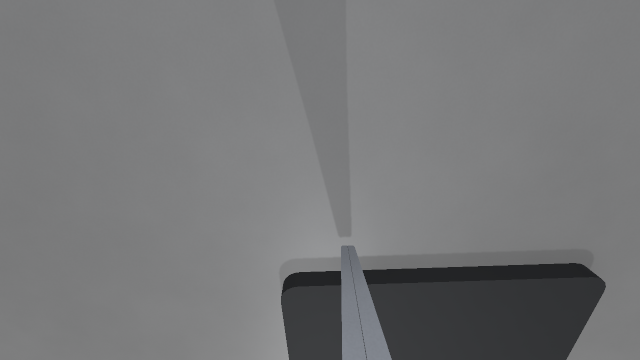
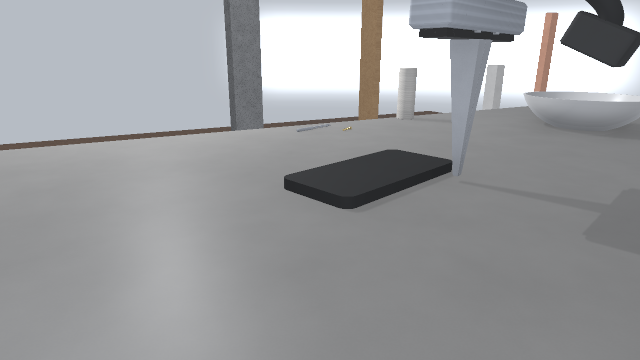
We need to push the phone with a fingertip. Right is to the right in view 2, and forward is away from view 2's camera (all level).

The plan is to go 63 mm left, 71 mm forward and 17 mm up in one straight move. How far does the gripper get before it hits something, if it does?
About 16 mm
